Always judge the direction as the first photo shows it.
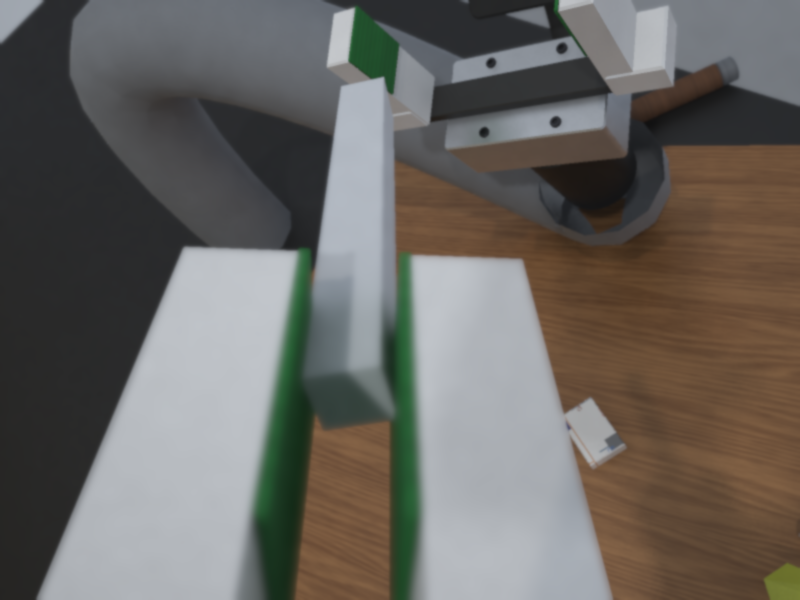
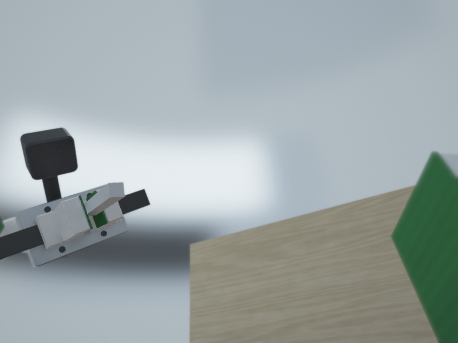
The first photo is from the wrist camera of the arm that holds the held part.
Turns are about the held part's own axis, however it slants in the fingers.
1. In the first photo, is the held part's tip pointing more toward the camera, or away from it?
Away

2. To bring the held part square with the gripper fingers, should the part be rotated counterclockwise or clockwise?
Clockwise

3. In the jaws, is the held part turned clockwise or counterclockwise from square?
Counterclockwise
